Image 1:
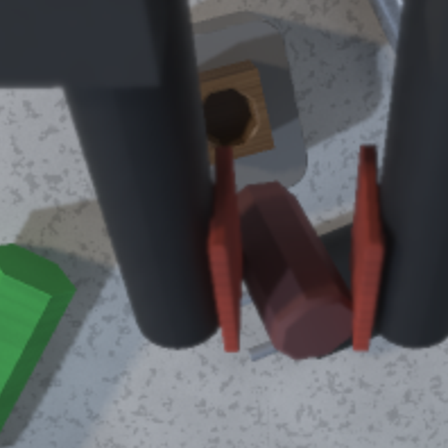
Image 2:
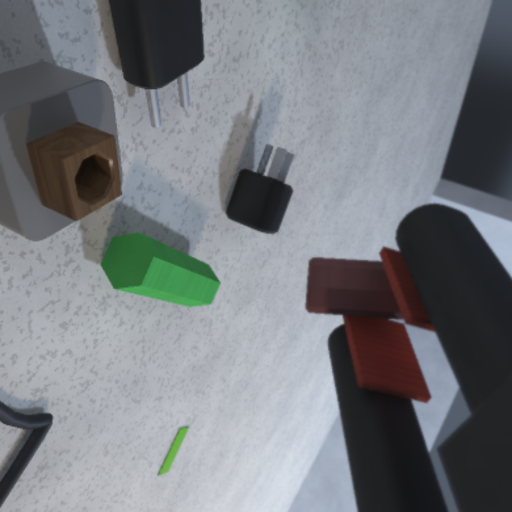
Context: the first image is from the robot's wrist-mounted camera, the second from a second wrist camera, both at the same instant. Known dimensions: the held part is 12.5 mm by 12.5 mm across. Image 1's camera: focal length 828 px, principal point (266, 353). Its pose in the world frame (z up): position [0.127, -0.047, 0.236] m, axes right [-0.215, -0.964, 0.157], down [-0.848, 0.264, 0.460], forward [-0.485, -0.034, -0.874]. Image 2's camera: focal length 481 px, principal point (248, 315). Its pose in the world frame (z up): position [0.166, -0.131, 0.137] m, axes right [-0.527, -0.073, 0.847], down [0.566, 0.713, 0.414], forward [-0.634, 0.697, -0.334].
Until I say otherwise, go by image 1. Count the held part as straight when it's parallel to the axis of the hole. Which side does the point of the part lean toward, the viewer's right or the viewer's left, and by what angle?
The viewer's left, 11.1°

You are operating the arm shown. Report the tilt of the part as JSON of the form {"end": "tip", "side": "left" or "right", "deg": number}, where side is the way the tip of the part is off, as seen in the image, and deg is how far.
{"end": "tip", "side": "left", "deg": 11.1}

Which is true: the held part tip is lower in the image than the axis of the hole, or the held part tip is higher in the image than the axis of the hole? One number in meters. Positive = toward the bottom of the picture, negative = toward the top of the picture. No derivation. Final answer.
-0.0003

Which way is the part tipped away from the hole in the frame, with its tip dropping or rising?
rising

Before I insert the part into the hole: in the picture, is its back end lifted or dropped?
Dropped

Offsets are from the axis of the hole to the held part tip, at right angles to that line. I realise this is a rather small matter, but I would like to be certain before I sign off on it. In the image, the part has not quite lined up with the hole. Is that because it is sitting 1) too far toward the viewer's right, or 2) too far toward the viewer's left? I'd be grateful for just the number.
2

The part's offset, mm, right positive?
-3.6 mm

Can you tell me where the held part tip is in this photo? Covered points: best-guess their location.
(256, 211)

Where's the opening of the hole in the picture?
(227, 119)

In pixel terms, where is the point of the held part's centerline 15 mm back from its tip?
(288, 272)

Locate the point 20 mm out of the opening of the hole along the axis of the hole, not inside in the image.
(238, 139)

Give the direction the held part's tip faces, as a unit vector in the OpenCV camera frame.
[-0.33, -0.73, 0.60]

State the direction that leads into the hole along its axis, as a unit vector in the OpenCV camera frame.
[-0.16, -0.46, 0.87]

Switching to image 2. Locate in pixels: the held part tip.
(307, 284)

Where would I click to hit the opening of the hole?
(95, 178)

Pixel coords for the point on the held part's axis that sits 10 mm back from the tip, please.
(349, 287)

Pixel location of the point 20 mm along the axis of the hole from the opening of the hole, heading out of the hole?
(149, 202)

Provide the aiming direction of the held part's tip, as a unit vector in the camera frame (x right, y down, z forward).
[-0.99, -0.07, 0.13]

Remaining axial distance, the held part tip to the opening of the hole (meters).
0.0697 m

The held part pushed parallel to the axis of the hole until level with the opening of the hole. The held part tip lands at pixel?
(94, 190)

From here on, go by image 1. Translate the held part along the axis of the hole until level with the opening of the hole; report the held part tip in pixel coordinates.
(212, 119)
